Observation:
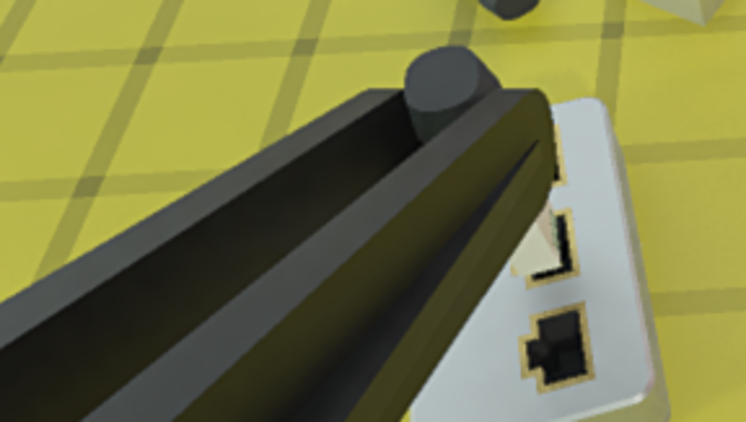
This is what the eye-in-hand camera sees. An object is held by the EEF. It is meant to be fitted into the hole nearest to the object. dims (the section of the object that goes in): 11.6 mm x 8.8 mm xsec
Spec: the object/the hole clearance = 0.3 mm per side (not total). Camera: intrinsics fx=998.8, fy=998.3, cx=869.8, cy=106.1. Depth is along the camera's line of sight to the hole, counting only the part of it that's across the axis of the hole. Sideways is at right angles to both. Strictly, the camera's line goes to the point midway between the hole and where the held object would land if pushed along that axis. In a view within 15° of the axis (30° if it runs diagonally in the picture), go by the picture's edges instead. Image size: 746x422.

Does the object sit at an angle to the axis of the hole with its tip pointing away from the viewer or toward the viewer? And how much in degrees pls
1 deg toward
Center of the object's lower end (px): [537, 242]
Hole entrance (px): [549, 247]
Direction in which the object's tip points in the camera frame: [0.02, 0.60, 0.80]
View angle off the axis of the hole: 33 deg
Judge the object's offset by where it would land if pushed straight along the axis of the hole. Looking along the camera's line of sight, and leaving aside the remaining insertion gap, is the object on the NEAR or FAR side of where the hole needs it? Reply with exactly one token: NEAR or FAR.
NEAR
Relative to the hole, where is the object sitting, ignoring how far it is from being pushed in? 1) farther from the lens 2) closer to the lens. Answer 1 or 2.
2
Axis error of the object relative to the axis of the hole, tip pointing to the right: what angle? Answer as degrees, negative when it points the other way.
0
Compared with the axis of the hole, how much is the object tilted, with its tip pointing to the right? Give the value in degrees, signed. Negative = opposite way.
0
